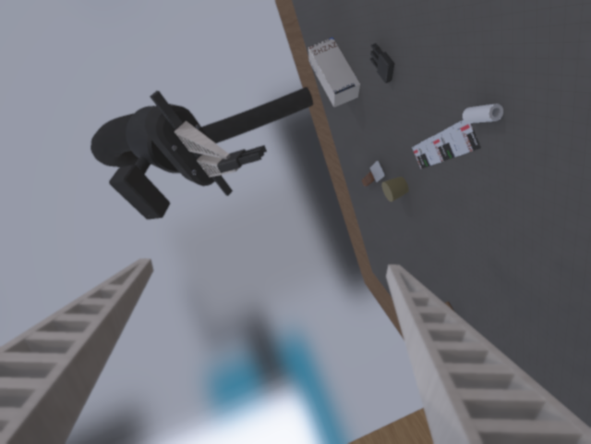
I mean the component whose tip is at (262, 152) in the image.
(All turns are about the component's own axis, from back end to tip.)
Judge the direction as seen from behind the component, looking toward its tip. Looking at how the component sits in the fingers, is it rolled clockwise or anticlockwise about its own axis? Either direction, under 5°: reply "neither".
Anticlockwise
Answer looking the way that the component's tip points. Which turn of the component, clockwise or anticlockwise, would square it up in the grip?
Clockwise
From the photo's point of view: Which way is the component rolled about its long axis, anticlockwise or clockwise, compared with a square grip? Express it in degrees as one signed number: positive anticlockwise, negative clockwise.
-19
